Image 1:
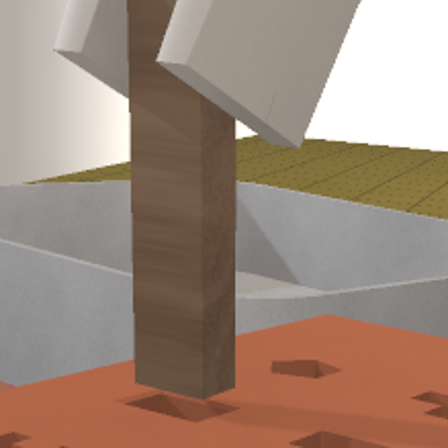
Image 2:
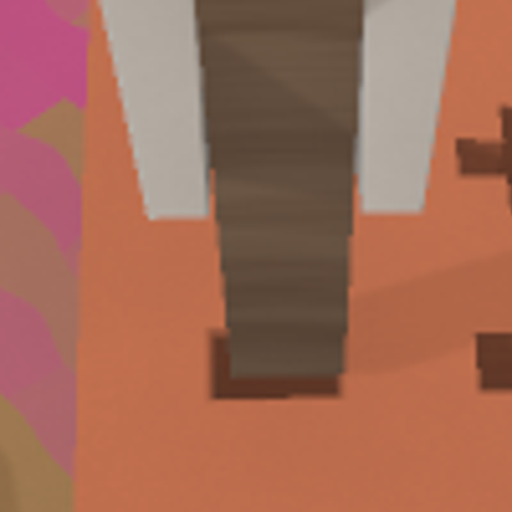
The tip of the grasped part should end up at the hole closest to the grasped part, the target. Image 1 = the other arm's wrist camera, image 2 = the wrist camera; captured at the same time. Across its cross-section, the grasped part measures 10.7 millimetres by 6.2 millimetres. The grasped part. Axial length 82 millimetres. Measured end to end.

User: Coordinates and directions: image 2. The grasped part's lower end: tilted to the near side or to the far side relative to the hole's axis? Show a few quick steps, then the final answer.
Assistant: If it were straight, the grasped part would be seen about 32° from end-on
It's seen about 28° from end-on
Its rear end leans 32 - 28 = 4° to the near side, so its lower end points to the far side
So: Far side
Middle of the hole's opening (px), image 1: (177, 404)
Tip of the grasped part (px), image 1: (185, 385)
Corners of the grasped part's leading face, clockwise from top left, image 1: (134, 383), (169, 371), (235, 387), (202, 399)
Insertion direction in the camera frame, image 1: [-0.09, 0.97, 0.22]
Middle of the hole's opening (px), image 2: (275, 362)
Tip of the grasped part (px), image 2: (287, 348)
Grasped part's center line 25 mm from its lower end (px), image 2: (284, 210)
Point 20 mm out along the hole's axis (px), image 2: (271, 248)
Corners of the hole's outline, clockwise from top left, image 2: (212, 332), (337, 329), (340, 394), (213, 397)
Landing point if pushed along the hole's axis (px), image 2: (287, 362)
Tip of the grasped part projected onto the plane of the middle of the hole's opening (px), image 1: (184, 406)
